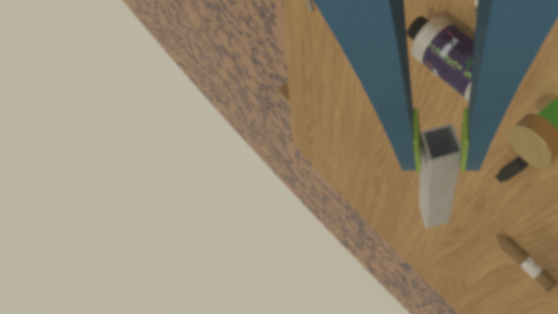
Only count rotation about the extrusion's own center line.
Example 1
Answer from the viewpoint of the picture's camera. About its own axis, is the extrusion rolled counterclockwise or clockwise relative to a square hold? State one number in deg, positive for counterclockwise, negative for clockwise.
17

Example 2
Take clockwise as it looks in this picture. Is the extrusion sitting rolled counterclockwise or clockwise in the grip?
Counterclockwise
